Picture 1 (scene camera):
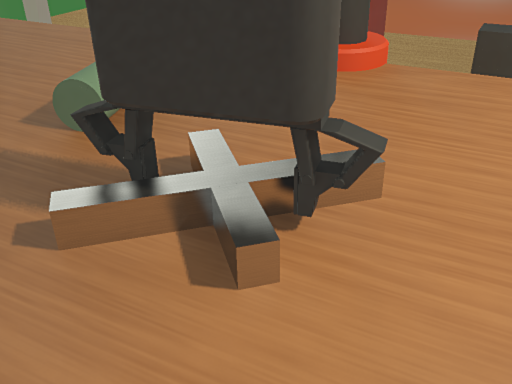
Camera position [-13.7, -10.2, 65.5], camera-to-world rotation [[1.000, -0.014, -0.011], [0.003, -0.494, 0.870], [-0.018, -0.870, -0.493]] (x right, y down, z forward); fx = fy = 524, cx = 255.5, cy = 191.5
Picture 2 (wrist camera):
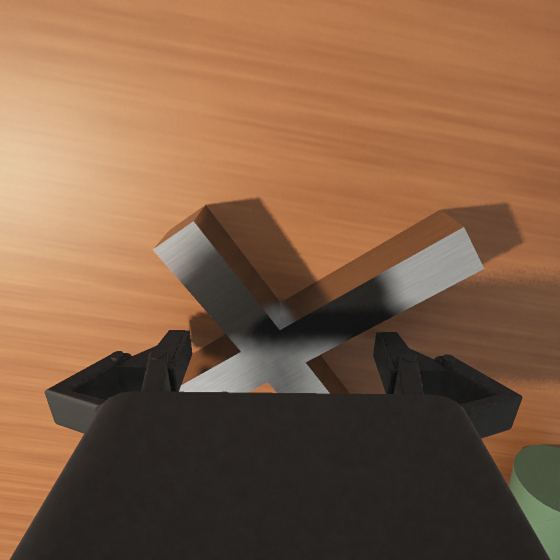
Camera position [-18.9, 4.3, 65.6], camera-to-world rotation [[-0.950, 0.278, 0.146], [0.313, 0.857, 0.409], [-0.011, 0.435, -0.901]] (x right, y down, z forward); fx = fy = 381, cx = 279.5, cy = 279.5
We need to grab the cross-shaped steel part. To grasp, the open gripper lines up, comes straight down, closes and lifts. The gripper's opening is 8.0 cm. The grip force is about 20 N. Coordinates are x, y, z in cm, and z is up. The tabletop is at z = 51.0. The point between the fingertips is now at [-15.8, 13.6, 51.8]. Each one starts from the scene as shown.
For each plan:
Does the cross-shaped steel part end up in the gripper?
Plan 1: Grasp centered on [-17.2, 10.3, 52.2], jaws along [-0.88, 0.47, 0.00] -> No.
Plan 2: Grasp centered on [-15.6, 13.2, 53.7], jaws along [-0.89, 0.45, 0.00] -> No.
